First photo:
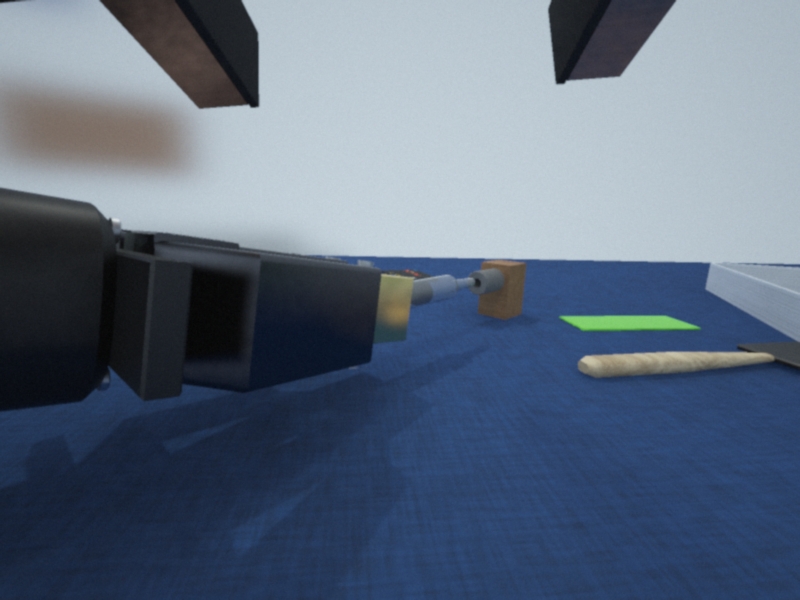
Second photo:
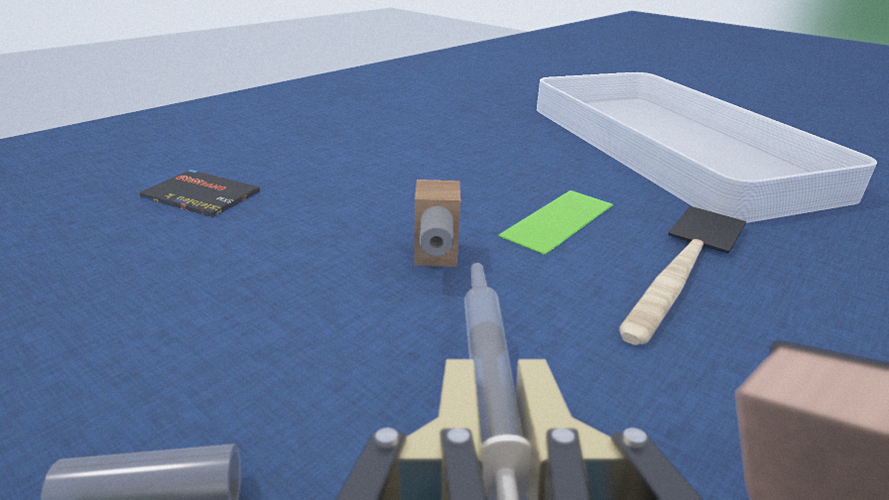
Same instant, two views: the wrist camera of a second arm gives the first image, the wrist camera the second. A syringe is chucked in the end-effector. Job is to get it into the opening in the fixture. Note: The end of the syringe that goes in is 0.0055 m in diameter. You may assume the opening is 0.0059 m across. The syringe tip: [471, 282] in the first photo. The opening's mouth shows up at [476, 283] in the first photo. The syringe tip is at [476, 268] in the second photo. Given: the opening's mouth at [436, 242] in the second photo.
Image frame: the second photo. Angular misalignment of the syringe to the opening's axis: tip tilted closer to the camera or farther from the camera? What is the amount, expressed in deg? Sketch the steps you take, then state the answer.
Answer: If it were straight, the syringe would be seen about 32° from end-on
It's seen about 32° from end-on
Its rear end leans 32 - 32 = 0°
So: 0 deg

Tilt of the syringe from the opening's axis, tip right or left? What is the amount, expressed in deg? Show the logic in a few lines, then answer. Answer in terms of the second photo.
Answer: Tip at [476, 268]
50 mm back along its center line: [489, 357]
If it were straight, that would be at [485, 357]
The difference has a component of 4.0 px right
At about 3.39 px/mm, that's 4.0 / 3.39 = 1.2 mm
Its rear end leans asin(1.2 / 50) = 1° that way, so its tip points left
So: left, 1 deg

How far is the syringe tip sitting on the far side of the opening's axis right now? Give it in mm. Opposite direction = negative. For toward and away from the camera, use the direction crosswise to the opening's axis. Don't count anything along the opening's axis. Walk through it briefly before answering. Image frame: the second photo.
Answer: The second photo: tip at [476, 268], opening at [436, 242]
The first photo: tip at [471, 282], opening at [476, 283]
Let g be the gap along the axis, d the offset away from the second photo's camera, and s the offset to the right in the second photo
s ≈ 15.5 mm
In the second photo it looks 9.2 mm out along the axis: 0.49 g + 0.87 d - 0.06 s = 9.2
In the first photo it looks -1.1 mm across the axis (down is positive): 0.97 d + 0.24 s = -1.1
Solving: g = 29.5 mm, d = -5.0 mm
So: -5.0

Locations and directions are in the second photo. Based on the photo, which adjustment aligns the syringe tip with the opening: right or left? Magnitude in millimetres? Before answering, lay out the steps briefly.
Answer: Tip at [476, 268], opening at [436, 242]
Gap along the axis ≈ 29.3 mm
Pushed straight in, it lands at [473, 230]
Its miss has a component of 37.3 px right
Scale that way ≈ 2.41 px/mm
Offset = 37.3 / 2.41 = 15.5 mm
So: left, 15.5 mm
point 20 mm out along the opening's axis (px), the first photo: [457, 287]
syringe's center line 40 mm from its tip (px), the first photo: [422, 292]
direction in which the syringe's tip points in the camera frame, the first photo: [0.67, -0.14, 0.73]
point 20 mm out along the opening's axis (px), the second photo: [435, 267]
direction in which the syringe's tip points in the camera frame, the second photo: [-0.02, -0.50, 0.86]
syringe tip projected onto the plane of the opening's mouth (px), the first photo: [500, 276]

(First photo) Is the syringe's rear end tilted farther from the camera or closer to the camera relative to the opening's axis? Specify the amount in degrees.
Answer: closer, 1 deg
